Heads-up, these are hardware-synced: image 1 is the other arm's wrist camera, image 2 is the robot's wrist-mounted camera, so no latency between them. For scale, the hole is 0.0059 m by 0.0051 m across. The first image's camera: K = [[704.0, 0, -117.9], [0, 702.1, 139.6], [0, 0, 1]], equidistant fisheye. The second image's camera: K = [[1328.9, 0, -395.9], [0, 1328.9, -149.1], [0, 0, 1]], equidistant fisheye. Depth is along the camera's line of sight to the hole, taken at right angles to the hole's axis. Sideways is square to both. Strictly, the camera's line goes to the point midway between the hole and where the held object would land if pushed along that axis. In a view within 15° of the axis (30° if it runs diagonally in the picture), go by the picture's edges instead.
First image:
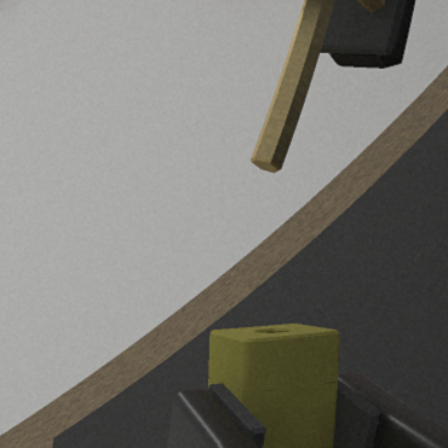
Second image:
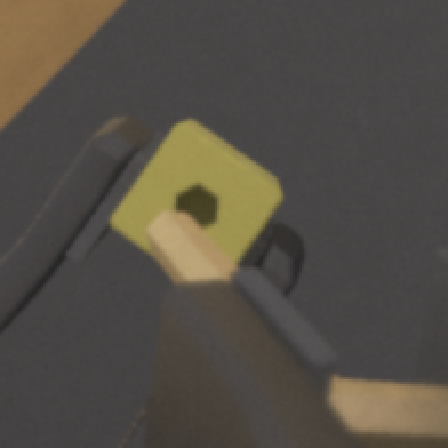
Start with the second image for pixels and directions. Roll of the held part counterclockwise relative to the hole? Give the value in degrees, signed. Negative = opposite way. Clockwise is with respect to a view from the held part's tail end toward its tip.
+21
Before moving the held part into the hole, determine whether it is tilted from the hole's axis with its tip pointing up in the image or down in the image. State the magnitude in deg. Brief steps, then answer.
Tip at (168, 231)
10 mm back along its center line: (200, 269)
If it were straight, that would be at (161, 242)
The difference has a component of 29.5 px down in the image
At about 10.78 px/mm, that's 29.5 / 10.78 = 2.7 mm
Its tail end leans asin(2.7 / 10) = 16° that way, so its tip points up in the image
Final answer: up, 16°
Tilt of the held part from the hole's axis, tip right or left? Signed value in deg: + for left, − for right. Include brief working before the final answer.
Tip at (168, 231)
10 mm back along its center line: (200, 269)
If it were straight, that would be at (161, 242)
The difference has a component of 38.2 px right
At about 10.68 px/mm, that's 38.2 / 10.68 = 3.6 mm
Its tail end leans asin(3.6 / 10) = 21° that way, so its tip points left
Final answer: +21
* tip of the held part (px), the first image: (264, 166)
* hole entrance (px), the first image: (273, 330)
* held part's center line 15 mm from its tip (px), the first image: (296, 77)
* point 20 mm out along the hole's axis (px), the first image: (271, 194)
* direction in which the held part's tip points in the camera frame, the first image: [-0.46, 0.88, -0.10]
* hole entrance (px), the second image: (196, 210)
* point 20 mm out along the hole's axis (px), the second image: (188, 226)
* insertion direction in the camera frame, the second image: [0.46, 0.17, 0.87]
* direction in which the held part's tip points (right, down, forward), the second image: [0.10, -0.08, 0.99]
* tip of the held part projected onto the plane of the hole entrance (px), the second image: (180, 211)
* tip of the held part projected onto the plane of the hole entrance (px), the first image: (268, 332)
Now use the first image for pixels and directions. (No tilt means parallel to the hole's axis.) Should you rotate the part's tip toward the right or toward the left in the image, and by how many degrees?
Toward the right, 24°
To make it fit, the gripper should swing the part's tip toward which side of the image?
Right
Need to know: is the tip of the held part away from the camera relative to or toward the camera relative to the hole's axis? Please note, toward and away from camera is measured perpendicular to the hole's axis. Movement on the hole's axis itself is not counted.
toward
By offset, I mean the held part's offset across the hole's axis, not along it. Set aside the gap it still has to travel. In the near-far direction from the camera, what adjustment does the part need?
Move it farther from the camera.
